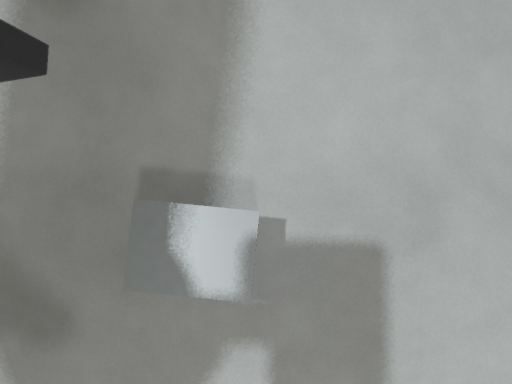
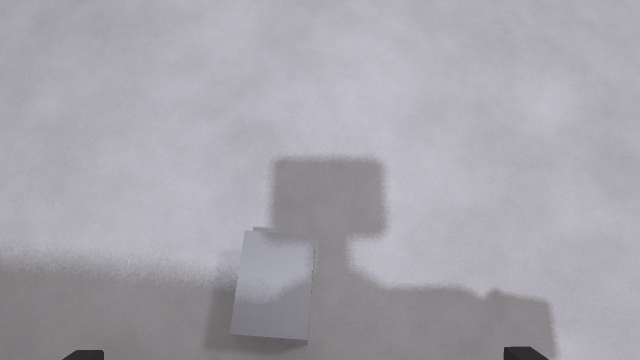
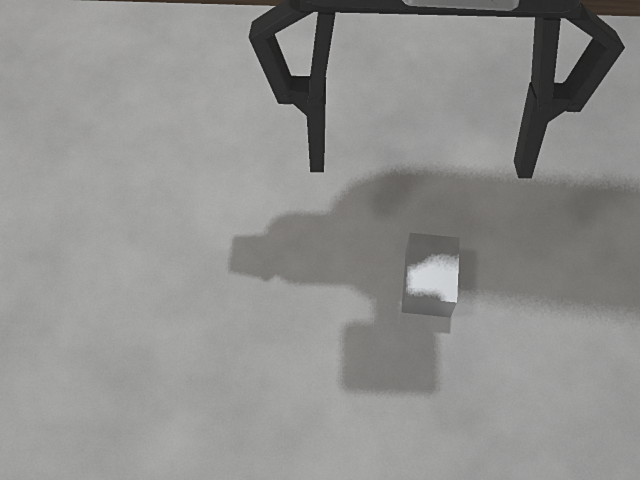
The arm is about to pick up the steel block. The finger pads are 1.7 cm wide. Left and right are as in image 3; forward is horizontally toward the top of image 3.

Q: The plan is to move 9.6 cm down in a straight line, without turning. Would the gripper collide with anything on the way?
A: Yes.
